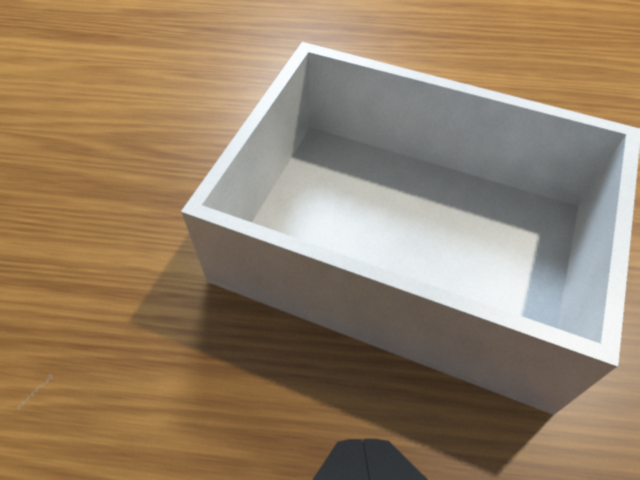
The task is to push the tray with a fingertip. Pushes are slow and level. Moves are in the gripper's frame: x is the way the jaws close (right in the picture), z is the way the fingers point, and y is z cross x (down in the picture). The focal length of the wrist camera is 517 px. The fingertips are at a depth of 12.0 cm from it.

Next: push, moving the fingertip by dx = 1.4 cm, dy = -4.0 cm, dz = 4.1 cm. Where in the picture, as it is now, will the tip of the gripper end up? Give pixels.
(399, 241)

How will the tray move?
It slides along with almost no turn.
